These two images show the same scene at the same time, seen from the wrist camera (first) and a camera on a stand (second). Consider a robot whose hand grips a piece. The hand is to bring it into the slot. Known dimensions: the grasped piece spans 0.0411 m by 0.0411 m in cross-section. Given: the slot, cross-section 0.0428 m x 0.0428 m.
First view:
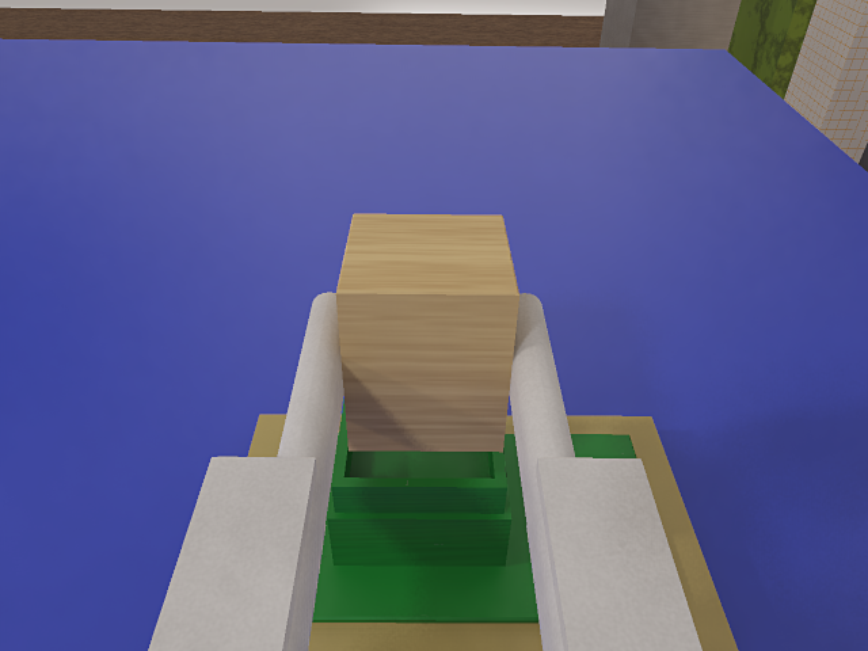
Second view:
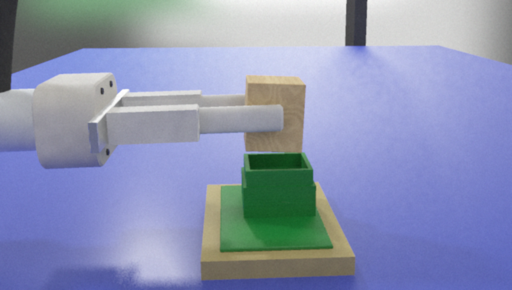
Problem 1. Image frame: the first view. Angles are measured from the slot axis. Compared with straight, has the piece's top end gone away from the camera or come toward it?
Away

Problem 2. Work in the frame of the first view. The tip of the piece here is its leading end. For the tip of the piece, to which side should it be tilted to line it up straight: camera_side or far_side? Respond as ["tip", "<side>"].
["tip", "far_side"]

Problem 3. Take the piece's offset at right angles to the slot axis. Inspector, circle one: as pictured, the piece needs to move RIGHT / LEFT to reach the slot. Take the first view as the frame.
Left

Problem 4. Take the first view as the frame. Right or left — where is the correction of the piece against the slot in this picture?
Left

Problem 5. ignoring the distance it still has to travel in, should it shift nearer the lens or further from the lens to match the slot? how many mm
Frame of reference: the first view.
further from the lens, 4 mm

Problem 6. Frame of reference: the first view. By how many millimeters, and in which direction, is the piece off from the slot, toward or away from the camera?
4 mm toward the camera

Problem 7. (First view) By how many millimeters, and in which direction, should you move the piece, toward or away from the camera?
4 mm away from the camera
